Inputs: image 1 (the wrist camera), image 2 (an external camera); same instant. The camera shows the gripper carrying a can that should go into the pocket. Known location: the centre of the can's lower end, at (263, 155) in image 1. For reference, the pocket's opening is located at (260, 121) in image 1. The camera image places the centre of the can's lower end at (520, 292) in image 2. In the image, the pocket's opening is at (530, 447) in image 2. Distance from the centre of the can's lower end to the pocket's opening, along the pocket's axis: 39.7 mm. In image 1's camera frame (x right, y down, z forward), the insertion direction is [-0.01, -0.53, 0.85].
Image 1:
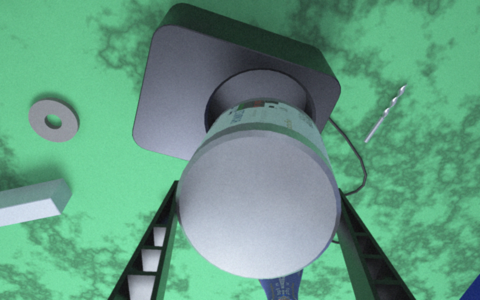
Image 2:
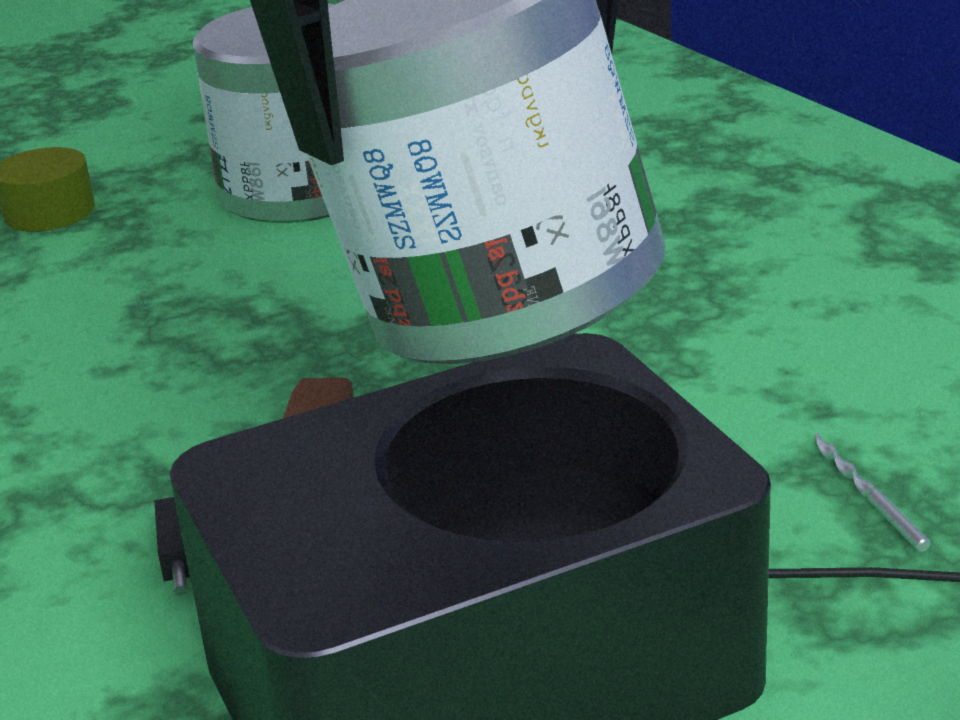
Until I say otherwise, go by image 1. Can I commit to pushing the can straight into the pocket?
No. Tilt the can's rear end 5 degrees right and 14 degrees away from the camera, pivoting on its leading end. Then guide it straight in.
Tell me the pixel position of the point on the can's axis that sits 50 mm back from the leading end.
(258, 194)
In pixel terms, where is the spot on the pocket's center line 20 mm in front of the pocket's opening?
(261, 137)
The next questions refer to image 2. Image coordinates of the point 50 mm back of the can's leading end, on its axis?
(448, 73)
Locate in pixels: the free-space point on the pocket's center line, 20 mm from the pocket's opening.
(525, 371)
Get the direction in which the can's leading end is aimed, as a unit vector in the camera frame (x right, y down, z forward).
[0.30, 0.86, 0.40]
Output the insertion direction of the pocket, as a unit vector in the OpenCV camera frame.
[0.07, 0.86, 0.50]
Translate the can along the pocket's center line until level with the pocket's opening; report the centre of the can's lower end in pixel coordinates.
(530, 447)
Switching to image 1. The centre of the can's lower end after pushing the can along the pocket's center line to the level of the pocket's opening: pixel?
(260, 121)
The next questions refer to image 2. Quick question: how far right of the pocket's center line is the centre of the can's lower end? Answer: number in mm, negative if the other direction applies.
0.0
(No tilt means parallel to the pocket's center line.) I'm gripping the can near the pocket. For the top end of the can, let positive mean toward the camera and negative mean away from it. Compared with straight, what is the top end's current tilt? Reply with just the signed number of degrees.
-5
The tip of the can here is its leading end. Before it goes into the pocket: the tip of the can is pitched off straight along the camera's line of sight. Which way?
Toward the lens
